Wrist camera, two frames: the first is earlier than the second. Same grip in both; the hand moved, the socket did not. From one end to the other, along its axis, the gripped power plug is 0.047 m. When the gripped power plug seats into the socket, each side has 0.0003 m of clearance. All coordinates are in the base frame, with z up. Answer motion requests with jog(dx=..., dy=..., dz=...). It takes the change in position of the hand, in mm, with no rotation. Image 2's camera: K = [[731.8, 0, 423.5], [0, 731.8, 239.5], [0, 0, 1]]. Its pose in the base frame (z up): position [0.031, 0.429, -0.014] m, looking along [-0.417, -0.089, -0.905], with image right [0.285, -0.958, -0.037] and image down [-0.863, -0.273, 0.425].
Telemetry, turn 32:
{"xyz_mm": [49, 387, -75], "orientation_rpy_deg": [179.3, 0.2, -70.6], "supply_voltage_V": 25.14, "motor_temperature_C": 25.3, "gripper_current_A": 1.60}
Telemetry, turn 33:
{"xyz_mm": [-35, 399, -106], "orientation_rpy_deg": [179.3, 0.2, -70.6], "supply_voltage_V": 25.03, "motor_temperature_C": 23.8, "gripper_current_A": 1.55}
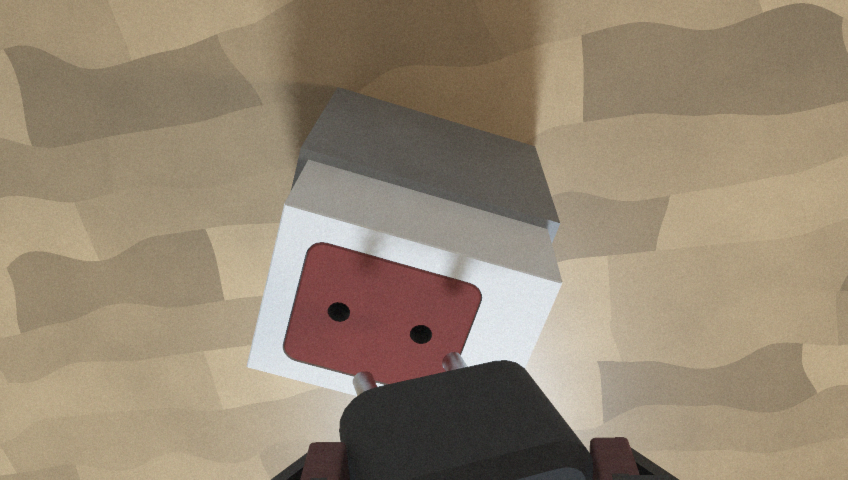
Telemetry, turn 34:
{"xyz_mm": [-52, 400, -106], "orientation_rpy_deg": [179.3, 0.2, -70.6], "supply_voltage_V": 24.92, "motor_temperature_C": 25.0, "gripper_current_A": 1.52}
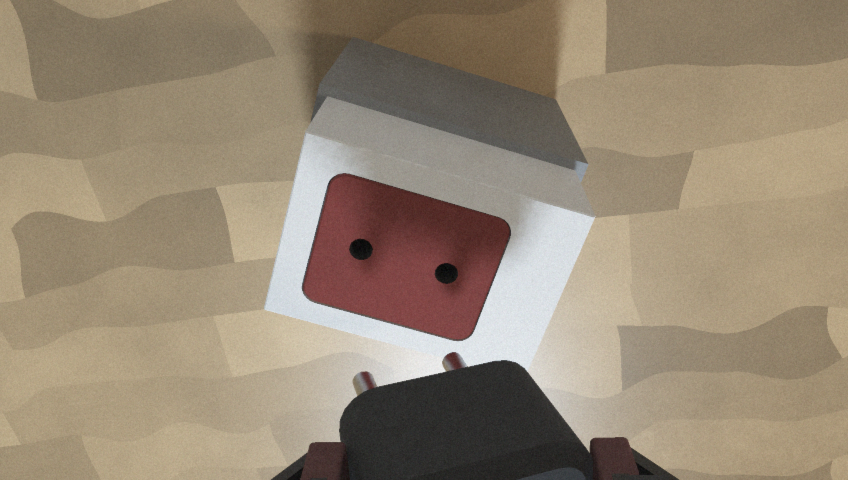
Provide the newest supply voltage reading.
24.92 V

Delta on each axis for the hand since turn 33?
[-17, 1, 0]
